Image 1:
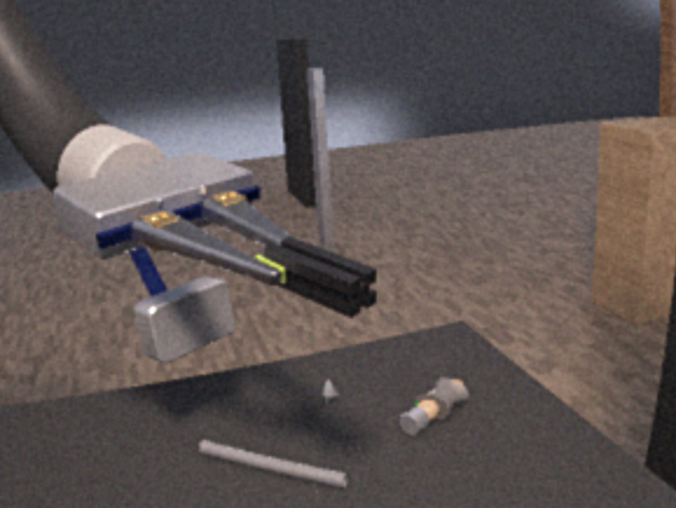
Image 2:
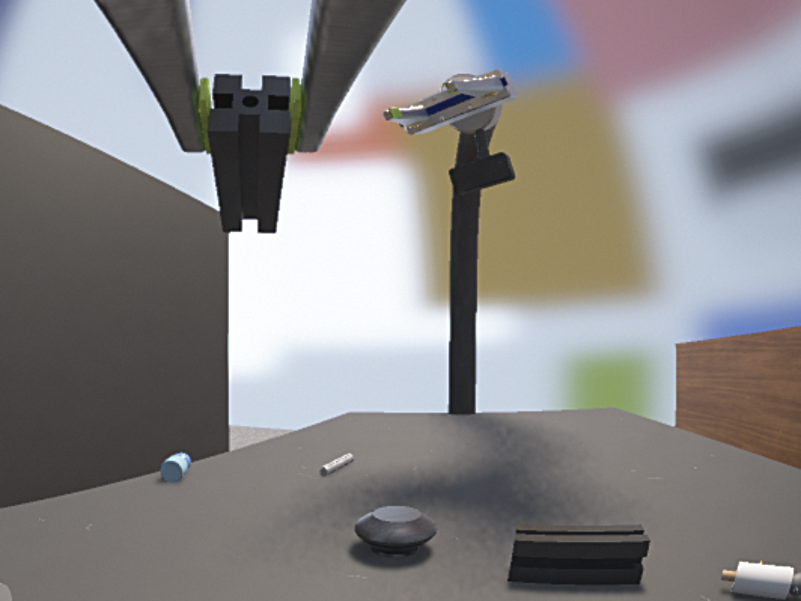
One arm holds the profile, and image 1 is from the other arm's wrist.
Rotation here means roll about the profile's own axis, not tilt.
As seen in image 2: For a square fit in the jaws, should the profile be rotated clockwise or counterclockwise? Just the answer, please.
counterclockwise
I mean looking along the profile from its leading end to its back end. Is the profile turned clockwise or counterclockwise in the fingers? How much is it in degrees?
counterclockwise, 2.8 deg
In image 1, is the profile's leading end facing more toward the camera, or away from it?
toward
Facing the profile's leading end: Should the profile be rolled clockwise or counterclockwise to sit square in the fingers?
clockwise
